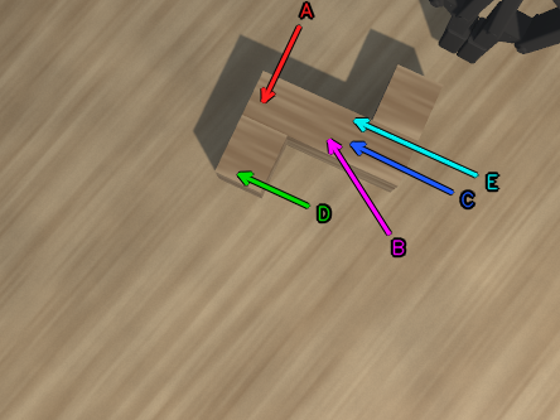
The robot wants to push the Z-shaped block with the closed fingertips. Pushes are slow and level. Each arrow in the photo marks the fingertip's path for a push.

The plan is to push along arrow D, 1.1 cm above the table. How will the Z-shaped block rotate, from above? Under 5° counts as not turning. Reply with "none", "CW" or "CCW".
CW
